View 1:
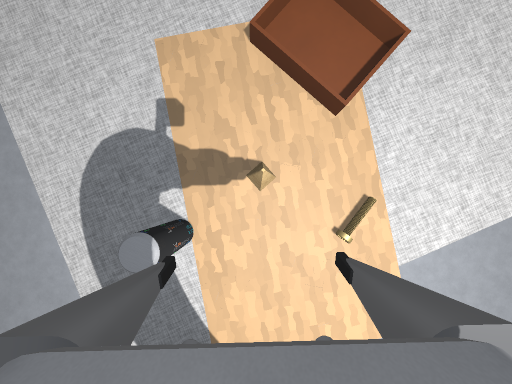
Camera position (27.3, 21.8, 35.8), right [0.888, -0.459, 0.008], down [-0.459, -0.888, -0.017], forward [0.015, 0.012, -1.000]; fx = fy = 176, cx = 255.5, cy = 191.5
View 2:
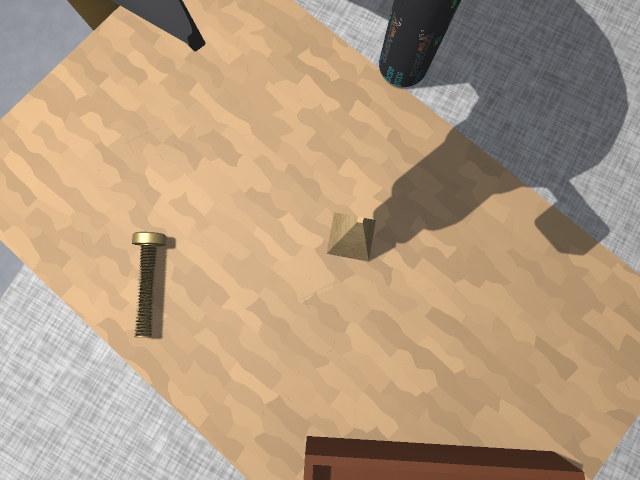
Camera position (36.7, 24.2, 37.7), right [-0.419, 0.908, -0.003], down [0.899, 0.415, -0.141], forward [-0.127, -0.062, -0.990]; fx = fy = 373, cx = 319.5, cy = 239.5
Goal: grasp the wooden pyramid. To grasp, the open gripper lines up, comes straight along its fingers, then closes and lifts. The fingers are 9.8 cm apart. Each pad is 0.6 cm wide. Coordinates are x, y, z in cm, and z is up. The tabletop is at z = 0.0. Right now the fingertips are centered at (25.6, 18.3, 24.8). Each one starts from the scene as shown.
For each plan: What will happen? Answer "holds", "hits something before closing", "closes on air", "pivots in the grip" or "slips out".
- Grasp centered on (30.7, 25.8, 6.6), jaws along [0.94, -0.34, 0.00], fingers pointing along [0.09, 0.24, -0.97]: slips out
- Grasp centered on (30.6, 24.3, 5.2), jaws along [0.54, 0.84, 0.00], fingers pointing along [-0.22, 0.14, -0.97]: slips out
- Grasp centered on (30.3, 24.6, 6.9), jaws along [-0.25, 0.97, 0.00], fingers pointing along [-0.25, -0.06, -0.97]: holds
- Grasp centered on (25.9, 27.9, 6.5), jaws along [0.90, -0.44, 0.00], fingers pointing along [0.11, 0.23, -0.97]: hits something before closing
